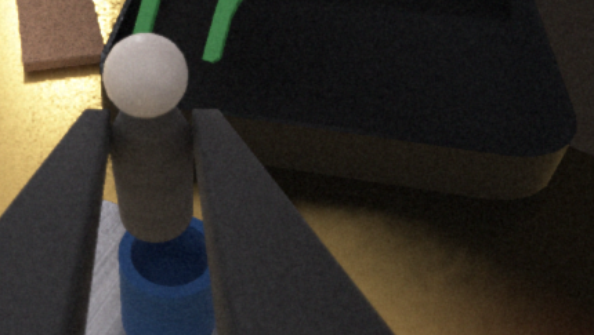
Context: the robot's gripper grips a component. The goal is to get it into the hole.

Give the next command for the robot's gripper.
Swing the component's top 3° right and 8° to the far side, pivoting on its leading end. Move the component 3.6 mm right and 3.5 mm to the far side. Then slide it straight in.

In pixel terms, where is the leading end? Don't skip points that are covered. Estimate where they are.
[156, 210]

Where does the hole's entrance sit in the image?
[170, 252]

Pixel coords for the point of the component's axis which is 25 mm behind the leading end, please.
[151, 146]

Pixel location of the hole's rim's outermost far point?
[170, 220]

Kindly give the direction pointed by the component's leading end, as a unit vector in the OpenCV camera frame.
[0.05, 0.64, 0.77]

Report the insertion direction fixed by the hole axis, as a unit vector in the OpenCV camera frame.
[0.00, 0.75, 0.67]

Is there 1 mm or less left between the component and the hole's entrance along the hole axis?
No

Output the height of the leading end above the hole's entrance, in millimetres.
20.5 mm

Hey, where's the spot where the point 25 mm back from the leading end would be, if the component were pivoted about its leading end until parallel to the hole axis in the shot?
[157, 133]

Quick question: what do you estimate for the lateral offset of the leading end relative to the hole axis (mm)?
5.1 mm
